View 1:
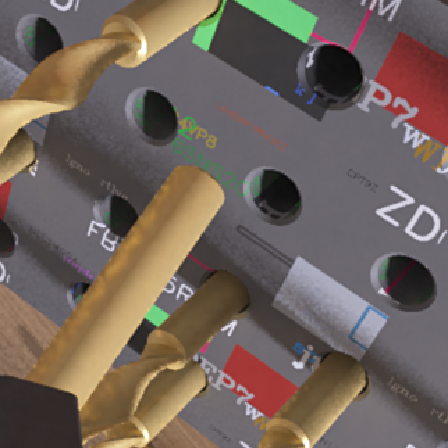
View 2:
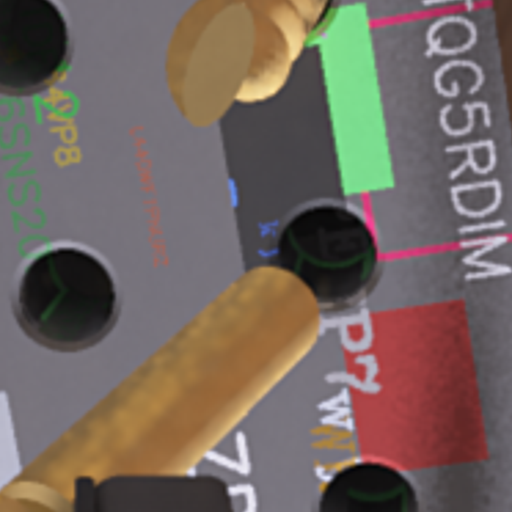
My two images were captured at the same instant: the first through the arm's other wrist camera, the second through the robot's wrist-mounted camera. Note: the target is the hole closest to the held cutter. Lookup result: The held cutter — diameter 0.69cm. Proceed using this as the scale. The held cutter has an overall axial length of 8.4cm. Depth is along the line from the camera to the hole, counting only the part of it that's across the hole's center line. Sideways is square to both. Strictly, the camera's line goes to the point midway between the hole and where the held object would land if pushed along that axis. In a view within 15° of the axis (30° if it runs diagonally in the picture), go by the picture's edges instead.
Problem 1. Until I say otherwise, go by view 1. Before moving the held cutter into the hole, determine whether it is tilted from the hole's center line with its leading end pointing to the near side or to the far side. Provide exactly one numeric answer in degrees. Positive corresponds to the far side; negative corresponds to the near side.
-16.2
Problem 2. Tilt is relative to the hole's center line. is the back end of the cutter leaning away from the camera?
yes
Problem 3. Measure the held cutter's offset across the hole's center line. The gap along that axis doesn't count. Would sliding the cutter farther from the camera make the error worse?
Yes
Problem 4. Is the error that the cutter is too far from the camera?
Yes
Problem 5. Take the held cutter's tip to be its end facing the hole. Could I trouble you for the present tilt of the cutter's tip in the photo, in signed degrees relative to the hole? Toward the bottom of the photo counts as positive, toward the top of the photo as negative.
-13.4°
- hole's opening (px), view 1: [330, 76]
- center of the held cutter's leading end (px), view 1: [201, 181]
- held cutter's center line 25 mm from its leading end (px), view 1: [84, 347]
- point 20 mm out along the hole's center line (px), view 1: [247, 146]
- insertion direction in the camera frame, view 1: [0.65, -0.55, 0.53]
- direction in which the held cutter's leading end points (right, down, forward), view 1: [0.57, -0.78, 0.27]
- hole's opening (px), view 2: [326, 256]
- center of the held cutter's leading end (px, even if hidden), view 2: [276, 310]
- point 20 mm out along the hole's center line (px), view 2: [316, 303]
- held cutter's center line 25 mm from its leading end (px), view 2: [126, 453]
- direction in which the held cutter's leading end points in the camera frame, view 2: [0.48, -0.36, 0.80]
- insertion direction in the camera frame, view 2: [0.19, -0.21, 0.96]
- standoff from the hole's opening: 27 mm
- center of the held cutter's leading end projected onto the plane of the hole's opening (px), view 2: [295, 245]
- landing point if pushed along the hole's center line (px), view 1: [315, 85]
